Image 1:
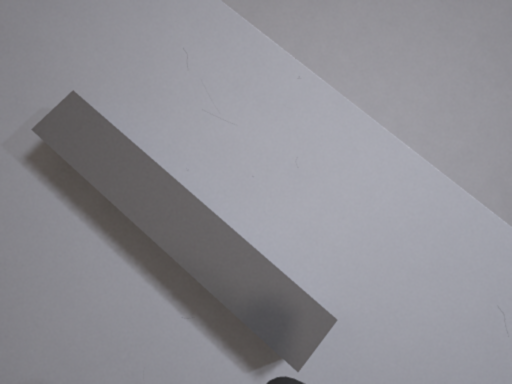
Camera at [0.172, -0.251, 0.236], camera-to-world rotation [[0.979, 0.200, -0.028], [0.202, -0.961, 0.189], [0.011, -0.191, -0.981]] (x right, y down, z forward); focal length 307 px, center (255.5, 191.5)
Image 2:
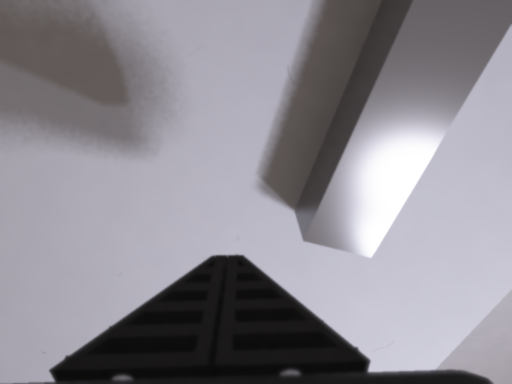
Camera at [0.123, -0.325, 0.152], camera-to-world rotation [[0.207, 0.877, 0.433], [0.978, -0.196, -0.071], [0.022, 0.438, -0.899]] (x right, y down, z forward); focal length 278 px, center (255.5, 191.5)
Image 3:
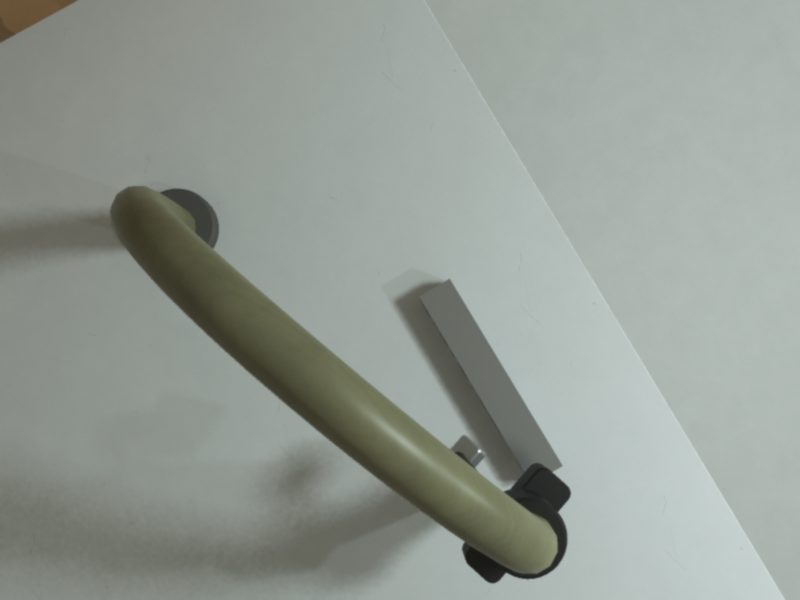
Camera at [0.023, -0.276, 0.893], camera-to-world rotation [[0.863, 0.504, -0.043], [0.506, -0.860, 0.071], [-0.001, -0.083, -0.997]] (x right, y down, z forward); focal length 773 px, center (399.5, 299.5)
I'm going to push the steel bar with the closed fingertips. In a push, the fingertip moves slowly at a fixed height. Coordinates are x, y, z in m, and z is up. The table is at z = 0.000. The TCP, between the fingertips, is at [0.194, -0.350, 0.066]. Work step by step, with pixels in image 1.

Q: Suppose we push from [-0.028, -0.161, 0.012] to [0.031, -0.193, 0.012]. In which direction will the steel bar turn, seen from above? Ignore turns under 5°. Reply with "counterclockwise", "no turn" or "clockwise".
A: Center of mass: [181, 221]
Path: [28, 85] to [87, 138]
The line of the push goes through the center of mass.
That leaves almost no lever to turn it.
Answer: no turn
